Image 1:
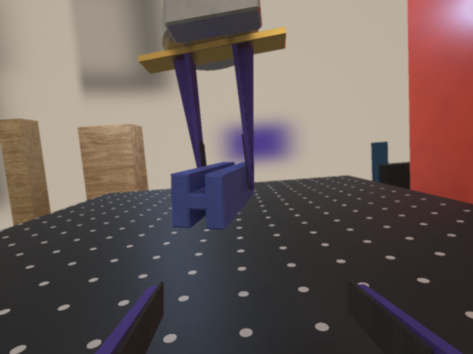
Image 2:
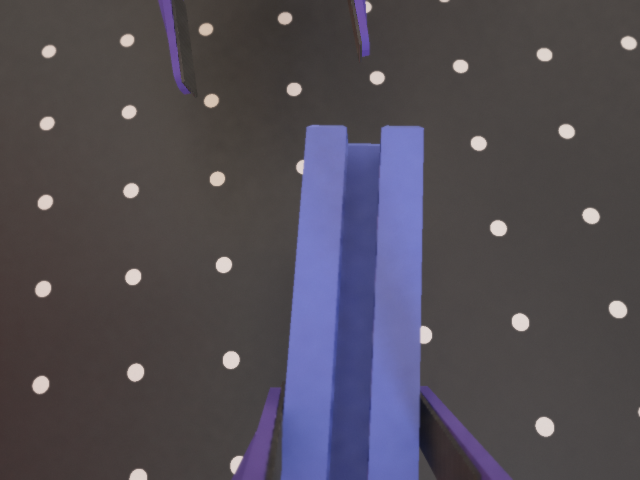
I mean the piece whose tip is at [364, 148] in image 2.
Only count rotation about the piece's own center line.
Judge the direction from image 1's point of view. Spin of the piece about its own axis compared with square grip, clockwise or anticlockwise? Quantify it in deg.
8° clockwise

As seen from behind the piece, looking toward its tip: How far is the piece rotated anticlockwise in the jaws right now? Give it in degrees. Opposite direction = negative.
+8

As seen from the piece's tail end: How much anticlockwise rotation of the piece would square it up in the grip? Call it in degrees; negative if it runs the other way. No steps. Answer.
-8
